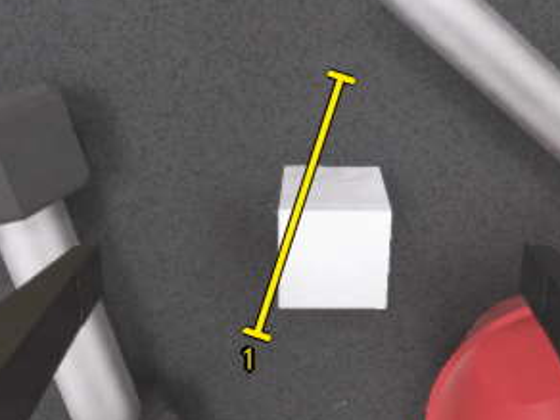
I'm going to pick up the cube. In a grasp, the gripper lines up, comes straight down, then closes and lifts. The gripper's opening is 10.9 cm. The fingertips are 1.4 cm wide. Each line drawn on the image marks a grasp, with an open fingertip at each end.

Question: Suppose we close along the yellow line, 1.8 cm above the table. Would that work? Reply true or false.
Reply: true
